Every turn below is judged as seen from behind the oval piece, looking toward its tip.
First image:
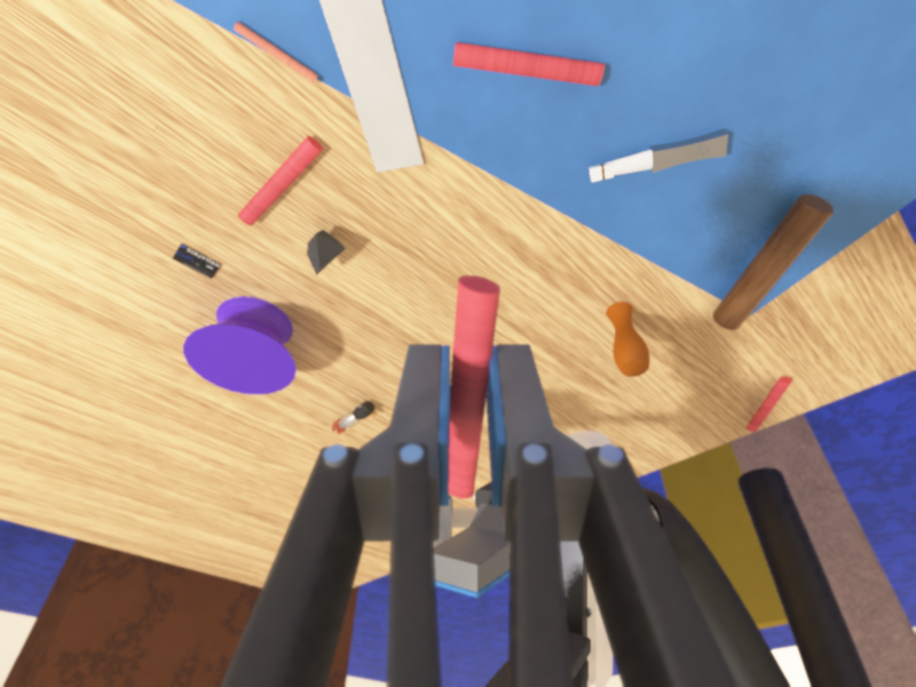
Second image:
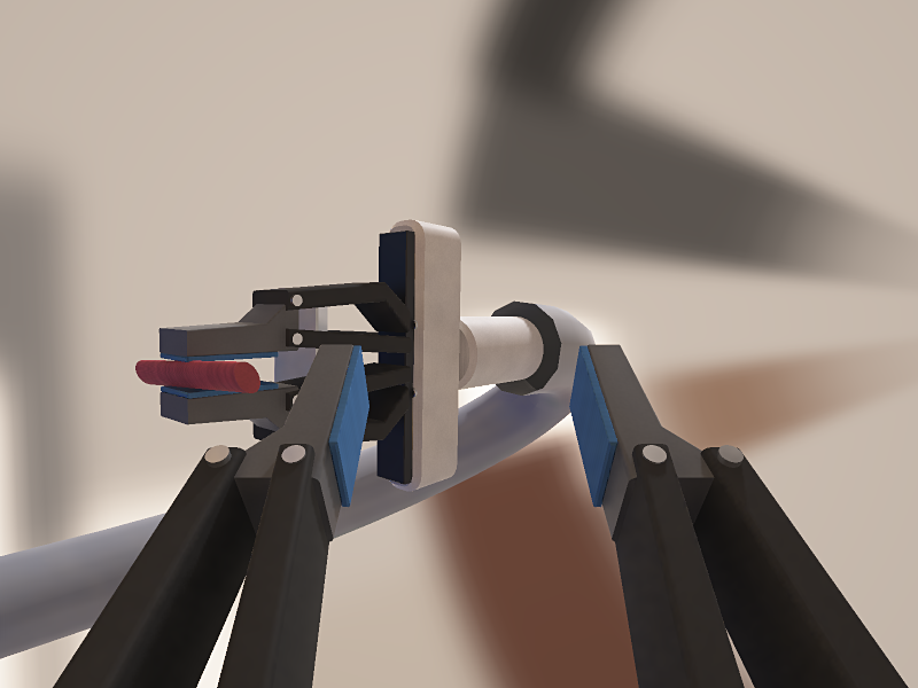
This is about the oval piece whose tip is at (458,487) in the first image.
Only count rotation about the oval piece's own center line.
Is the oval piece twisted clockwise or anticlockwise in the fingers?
Clockwise
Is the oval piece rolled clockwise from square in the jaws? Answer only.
Yes
